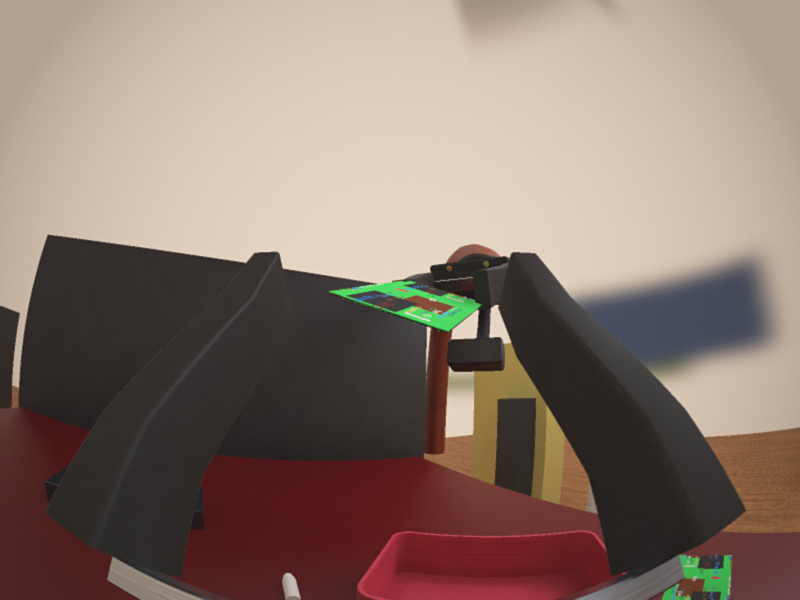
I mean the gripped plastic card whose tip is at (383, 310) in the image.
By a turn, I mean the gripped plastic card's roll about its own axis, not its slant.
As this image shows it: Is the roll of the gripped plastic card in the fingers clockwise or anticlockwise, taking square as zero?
clockwise
